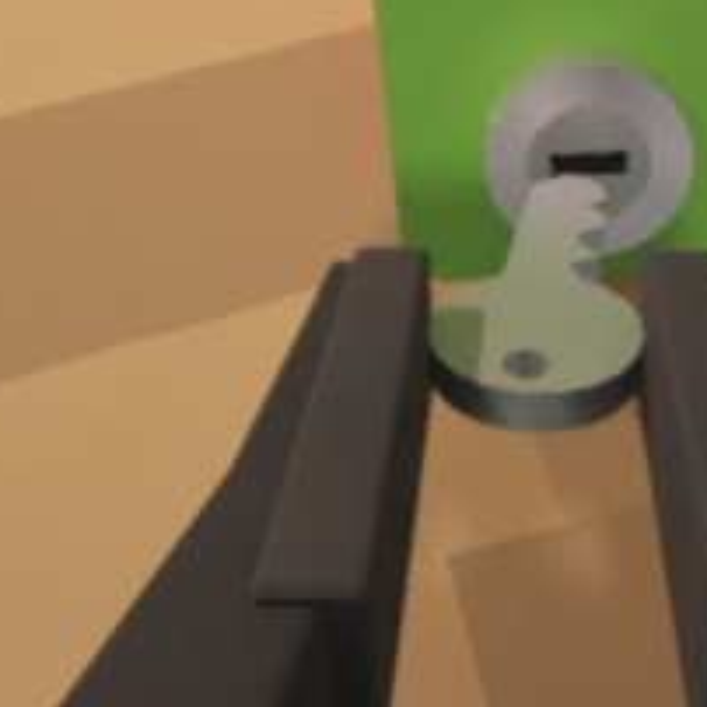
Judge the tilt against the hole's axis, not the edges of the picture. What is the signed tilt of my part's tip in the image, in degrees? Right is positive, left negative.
9°

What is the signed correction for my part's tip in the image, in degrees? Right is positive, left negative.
-9°

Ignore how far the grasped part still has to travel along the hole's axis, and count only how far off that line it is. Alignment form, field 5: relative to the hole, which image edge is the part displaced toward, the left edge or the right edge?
Left edge
